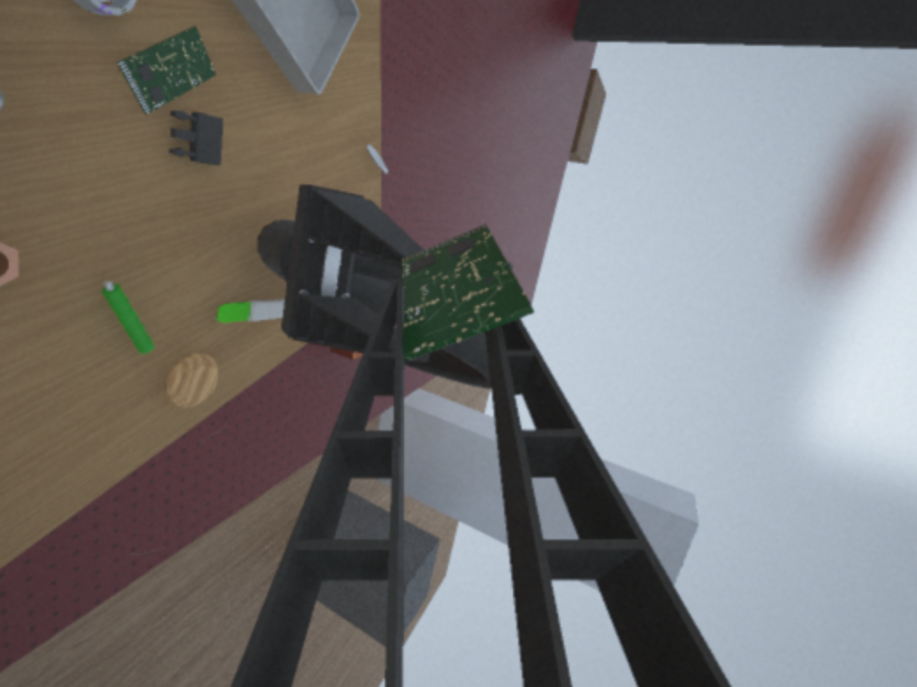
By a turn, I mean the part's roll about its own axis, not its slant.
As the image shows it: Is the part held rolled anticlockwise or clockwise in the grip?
anticlockwise
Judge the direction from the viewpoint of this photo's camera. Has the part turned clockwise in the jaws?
no
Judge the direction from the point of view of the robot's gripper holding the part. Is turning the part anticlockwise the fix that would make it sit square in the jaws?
no
